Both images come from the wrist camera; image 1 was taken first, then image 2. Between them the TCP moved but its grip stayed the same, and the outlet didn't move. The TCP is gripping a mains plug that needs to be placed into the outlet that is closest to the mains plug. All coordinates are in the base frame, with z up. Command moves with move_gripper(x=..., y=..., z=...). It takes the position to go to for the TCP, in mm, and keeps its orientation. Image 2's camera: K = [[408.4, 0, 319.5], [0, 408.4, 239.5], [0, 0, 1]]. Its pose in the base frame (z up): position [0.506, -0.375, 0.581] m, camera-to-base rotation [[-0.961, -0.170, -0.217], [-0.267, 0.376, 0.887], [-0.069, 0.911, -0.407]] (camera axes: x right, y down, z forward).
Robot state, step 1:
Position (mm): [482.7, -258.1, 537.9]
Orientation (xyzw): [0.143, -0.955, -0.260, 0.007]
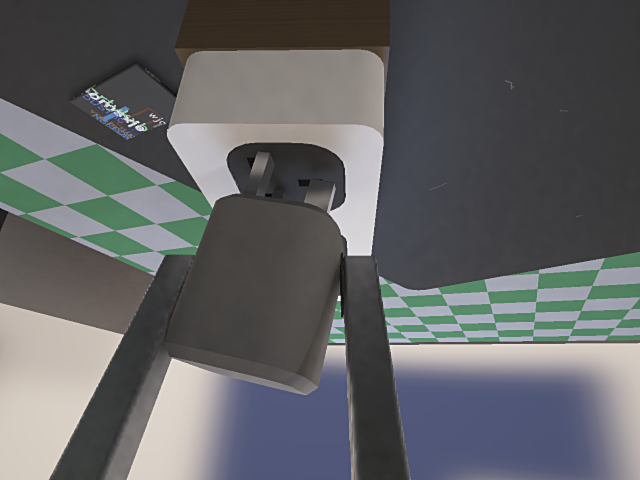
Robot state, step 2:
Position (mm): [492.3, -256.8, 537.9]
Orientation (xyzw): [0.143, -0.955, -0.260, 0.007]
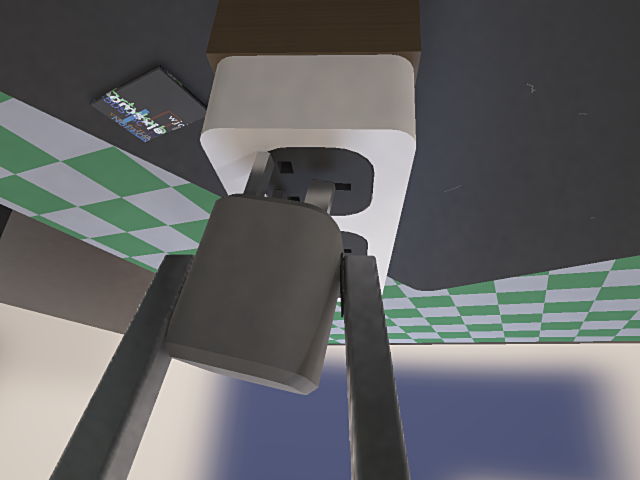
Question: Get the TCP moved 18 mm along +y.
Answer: move_gripper(x=492.3, y=-238.8, z=537.9)

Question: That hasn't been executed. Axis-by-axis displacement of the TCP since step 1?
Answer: [9.6, 1.3, 0.0]
